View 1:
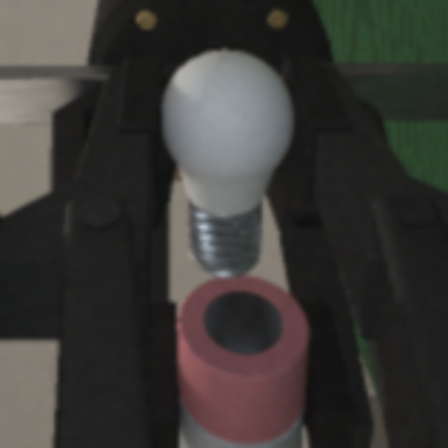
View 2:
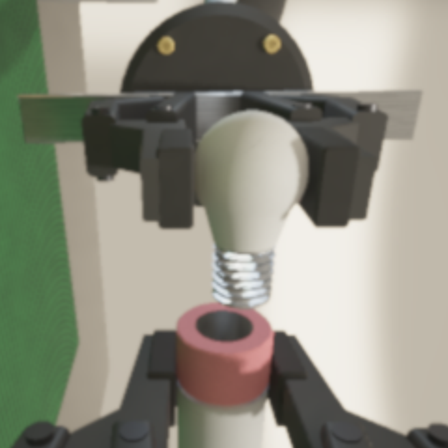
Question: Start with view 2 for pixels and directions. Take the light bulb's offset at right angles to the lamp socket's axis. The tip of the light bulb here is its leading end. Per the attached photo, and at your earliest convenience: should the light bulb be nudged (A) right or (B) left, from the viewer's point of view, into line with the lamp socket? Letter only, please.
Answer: B

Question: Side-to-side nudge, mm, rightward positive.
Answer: -3.3 mm

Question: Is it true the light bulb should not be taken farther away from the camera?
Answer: No

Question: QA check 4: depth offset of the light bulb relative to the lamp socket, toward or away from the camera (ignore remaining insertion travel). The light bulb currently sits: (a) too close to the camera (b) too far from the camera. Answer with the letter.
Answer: a

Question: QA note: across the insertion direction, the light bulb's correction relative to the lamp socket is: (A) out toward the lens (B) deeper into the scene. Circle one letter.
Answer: B
